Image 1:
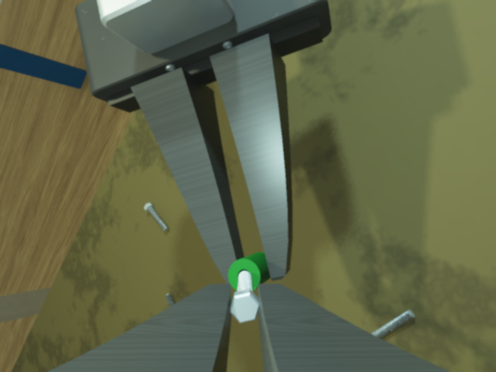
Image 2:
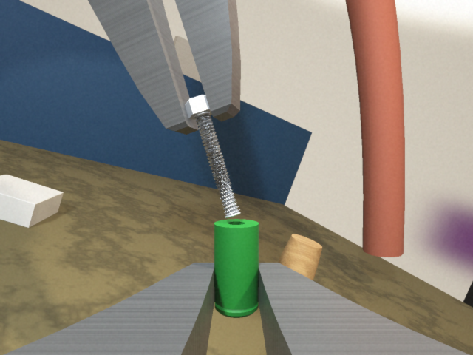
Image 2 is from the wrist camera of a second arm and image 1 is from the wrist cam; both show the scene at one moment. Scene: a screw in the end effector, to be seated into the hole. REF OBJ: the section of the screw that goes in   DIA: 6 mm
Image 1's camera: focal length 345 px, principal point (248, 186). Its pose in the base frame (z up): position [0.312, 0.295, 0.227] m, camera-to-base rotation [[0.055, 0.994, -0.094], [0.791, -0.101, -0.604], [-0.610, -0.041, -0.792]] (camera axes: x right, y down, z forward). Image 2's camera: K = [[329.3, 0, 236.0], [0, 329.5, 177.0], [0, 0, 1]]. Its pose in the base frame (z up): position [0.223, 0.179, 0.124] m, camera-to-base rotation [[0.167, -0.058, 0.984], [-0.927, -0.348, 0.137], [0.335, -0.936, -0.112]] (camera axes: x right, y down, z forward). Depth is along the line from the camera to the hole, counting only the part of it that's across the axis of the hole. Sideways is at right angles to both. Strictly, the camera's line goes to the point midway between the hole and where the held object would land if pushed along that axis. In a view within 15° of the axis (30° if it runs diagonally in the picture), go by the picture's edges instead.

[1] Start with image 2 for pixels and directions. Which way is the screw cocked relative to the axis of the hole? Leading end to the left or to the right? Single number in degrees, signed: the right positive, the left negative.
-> +17
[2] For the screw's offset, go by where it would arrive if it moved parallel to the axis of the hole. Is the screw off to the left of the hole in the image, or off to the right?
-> It's off to the left.
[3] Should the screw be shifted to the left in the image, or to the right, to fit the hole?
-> It should be shifted to the right.
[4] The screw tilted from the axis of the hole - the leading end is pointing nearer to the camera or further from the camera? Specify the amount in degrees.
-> 7 deg nearer
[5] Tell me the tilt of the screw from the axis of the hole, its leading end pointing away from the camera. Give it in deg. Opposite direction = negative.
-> -7
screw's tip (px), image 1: (244, 277)
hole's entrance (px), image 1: (244, 275)
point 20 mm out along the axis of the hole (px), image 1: (229, 284)
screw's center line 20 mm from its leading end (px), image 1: (244, 288)
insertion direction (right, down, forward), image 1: [0.30, 0.07, 0.95]
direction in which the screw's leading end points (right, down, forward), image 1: [-0.01, 0.02, 1.00]
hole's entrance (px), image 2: (236, 223)
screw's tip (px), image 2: (233, 215)
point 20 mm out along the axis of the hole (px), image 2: (236, 168)
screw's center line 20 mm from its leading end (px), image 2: (217, 163)
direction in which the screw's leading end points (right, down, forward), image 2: [0.30, 0.95, -0.07]
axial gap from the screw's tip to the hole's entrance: 2.6 mm
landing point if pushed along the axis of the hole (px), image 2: (233, 223)
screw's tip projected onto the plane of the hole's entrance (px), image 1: (246, 276)
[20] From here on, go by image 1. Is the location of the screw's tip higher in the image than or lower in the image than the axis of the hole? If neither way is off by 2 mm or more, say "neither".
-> neither
